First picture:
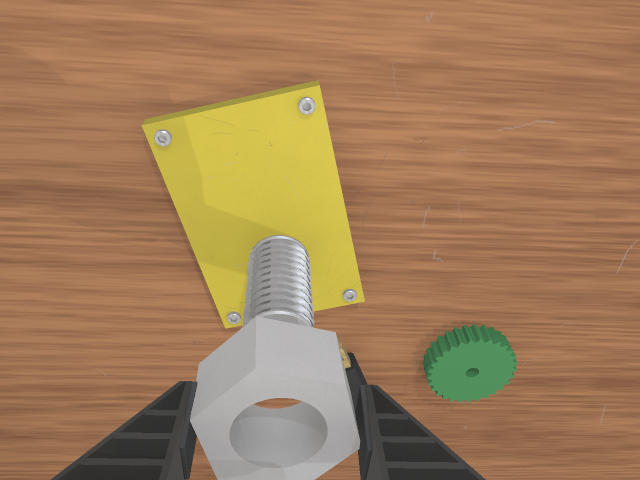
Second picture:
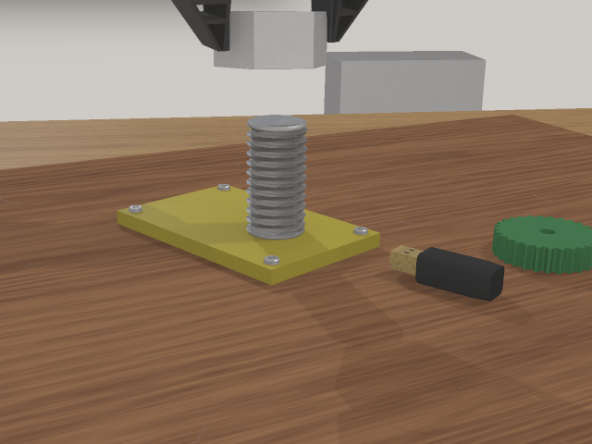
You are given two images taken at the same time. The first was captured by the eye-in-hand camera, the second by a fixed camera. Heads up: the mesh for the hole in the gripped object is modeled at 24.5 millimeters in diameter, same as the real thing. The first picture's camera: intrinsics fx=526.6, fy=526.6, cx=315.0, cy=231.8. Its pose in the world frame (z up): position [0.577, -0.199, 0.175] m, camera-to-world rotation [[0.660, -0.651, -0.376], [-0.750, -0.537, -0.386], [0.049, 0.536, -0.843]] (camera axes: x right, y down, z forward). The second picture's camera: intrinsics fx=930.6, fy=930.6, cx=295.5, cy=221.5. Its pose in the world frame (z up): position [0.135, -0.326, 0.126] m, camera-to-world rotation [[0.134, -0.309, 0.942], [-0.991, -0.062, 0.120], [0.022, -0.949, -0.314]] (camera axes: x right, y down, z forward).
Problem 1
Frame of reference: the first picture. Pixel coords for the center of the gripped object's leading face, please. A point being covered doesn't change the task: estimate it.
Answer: (277, 376)
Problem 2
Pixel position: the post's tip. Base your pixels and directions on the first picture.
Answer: (278, 339)
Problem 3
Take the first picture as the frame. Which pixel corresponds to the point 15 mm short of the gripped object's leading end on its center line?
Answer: (278, 417)
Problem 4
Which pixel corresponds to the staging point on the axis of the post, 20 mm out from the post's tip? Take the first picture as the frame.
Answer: (277, 388)
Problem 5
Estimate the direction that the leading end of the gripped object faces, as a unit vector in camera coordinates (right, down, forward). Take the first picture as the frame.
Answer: [-0.09, -0.46, 0.88]
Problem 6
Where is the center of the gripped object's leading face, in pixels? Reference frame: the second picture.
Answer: (271, 66)
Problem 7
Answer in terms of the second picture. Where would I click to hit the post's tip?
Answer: (277, 120)
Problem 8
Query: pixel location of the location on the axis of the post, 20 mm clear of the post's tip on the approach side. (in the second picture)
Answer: (278, 68)
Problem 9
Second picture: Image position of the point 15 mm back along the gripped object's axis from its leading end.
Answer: (271, 25)
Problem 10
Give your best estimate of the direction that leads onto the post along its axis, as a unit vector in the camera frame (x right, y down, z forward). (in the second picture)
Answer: [-0.02, 0.95, 0.31]
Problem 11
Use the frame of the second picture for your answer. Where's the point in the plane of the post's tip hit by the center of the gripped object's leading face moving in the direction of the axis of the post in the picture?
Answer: (270, 118)
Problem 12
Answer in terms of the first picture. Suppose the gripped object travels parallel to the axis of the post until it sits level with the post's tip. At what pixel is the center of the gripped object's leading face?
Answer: (277, 327)
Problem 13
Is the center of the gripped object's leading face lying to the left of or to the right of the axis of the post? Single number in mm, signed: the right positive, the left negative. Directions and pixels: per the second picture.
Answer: -2.8
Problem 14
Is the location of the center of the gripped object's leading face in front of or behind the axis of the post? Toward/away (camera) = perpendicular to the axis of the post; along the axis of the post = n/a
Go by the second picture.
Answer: behind
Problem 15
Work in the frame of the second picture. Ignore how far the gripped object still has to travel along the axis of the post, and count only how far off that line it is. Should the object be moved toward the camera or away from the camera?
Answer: toward the camera
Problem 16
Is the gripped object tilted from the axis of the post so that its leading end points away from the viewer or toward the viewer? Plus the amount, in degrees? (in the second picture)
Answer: 5 degrees toward
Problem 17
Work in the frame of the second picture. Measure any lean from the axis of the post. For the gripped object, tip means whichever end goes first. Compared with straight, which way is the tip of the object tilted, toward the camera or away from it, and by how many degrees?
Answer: Toward the camera, 5°
